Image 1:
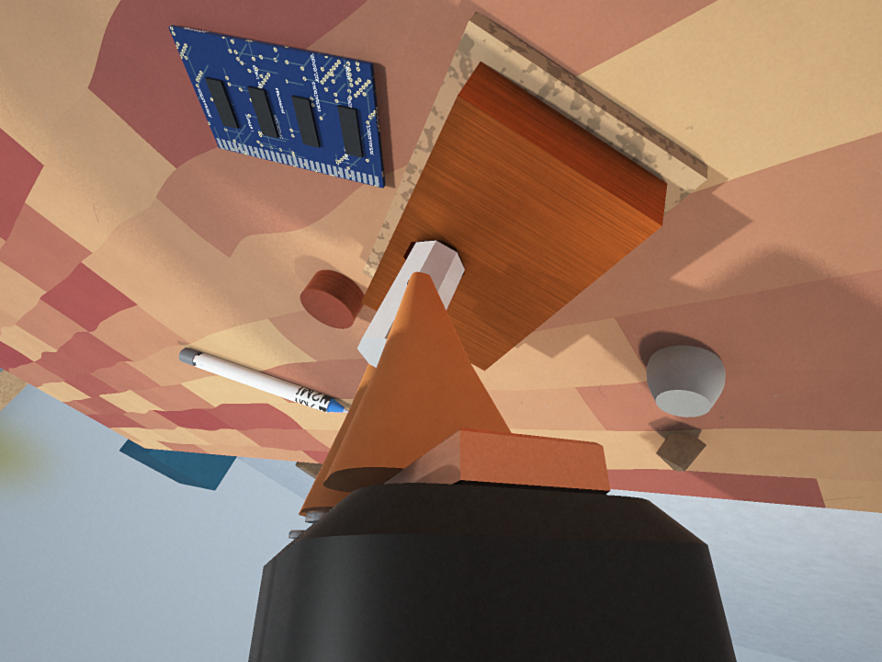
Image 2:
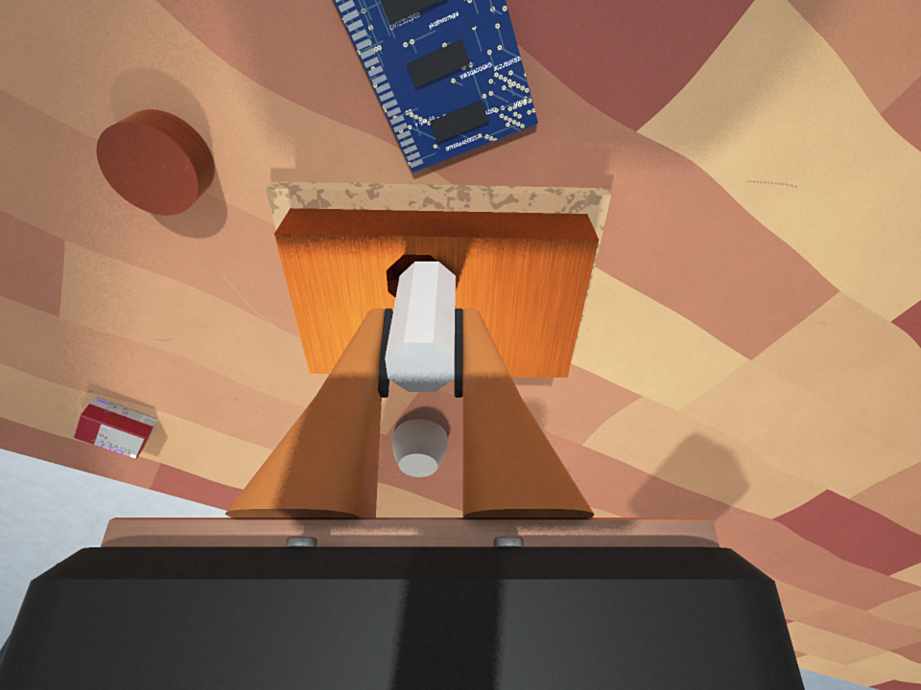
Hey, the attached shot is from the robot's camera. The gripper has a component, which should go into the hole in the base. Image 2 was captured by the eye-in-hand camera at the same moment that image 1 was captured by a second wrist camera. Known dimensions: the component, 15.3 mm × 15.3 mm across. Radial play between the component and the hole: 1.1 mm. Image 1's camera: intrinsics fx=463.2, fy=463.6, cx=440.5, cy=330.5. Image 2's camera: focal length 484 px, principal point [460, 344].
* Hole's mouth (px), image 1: [433, 264]
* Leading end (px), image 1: [436, 262]
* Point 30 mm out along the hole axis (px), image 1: [392, 345]
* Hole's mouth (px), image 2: [417, 282]
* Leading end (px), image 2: [428, 285]
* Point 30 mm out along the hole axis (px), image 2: [409, 352]
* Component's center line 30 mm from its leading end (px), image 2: [421, 357]
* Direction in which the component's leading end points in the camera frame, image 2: [0.00, -0.65, 0.76]
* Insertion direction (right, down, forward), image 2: [0.00, -0.65, 0.76]
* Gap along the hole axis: 1 mm
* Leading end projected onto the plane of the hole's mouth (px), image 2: [428, 283]
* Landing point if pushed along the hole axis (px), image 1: [438, 259]
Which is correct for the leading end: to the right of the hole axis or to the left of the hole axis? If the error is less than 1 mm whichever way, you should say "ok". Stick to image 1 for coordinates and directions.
ok
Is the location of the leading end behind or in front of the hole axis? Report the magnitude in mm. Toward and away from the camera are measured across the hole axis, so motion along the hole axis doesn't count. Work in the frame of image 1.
In front, 3 mm
